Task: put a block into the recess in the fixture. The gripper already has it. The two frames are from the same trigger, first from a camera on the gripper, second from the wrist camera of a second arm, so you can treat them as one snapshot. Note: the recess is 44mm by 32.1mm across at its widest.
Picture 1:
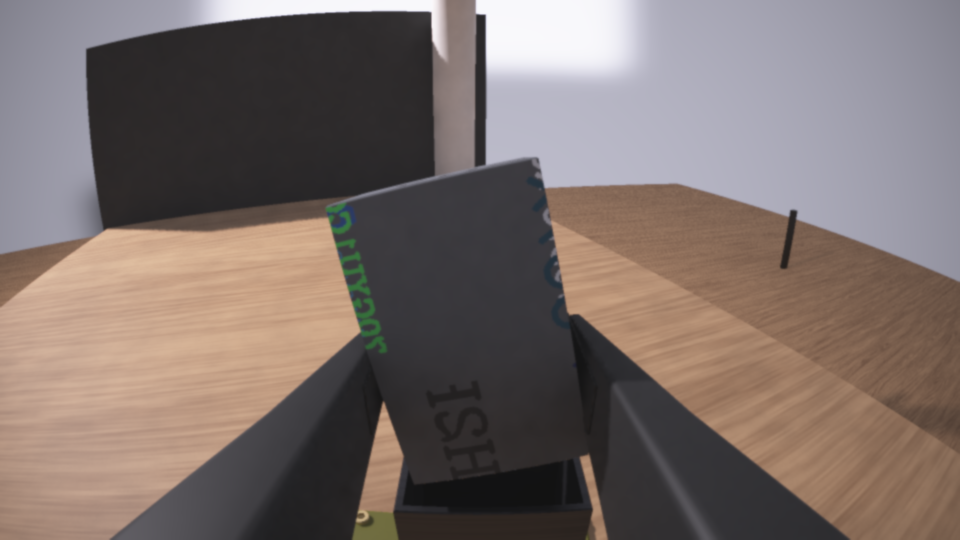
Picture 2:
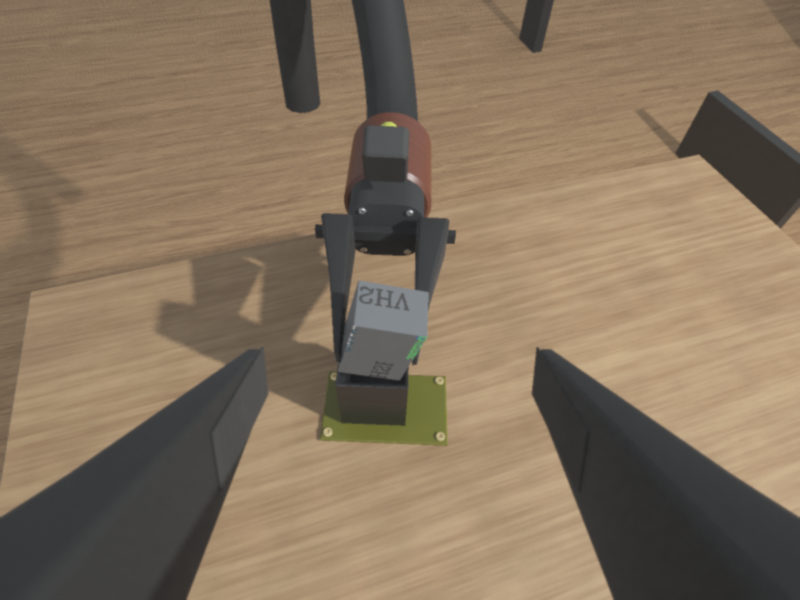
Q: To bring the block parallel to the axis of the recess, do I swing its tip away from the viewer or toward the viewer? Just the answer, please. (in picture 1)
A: away
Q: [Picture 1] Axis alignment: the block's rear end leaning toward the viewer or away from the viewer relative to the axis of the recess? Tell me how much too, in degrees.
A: 6° away
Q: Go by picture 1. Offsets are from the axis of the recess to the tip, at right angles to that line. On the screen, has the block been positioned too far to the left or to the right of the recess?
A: It has been positioned too far to the right.
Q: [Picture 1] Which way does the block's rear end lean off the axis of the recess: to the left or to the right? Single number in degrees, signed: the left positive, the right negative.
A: 13
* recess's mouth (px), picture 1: (492, 462)
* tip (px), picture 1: (498, 437)
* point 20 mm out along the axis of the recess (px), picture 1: (493, 403)
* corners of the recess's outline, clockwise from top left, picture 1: (416, 424), (564, 423), (583, 503), (402, 505)
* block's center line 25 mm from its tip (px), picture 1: (477, 351)
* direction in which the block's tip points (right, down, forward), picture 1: [0.21, 0.95, 0.23]
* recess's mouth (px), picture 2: (373, 362)
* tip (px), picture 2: (370, 355)
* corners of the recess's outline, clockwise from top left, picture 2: (343, 341), (406, 344), (405, 385), (338, 382)
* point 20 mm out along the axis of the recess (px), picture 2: (372, 347)
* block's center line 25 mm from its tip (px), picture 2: (378, 339)
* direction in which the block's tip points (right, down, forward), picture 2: [-0.23, 0.49, 0.84]
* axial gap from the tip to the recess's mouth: 9 mm
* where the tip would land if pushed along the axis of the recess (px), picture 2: (371, 362)
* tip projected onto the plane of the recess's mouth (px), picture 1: (498, 462)
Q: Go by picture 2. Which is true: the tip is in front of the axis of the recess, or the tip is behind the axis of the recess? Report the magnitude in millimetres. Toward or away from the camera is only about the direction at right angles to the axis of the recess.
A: 0 mm
